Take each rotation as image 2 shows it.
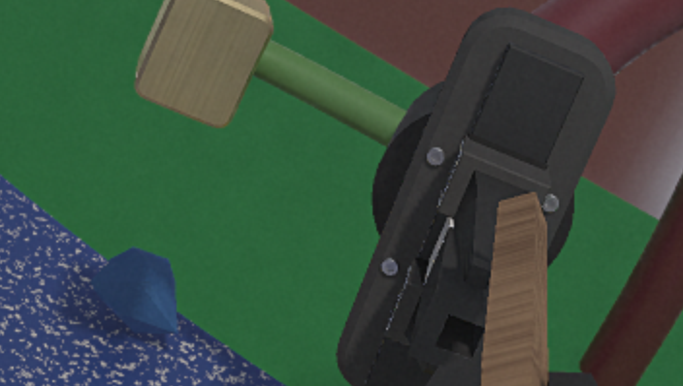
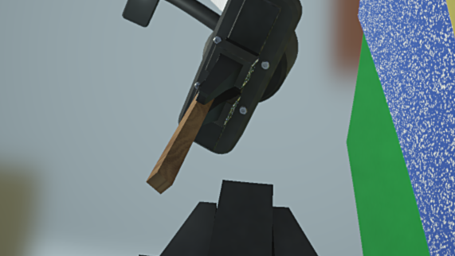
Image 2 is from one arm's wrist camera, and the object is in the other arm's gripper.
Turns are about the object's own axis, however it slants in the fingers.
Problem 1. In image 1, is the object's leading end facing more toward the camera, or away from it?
away
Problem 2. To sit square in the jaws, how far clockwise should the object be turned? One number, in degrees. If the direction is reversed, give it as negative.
-21.0
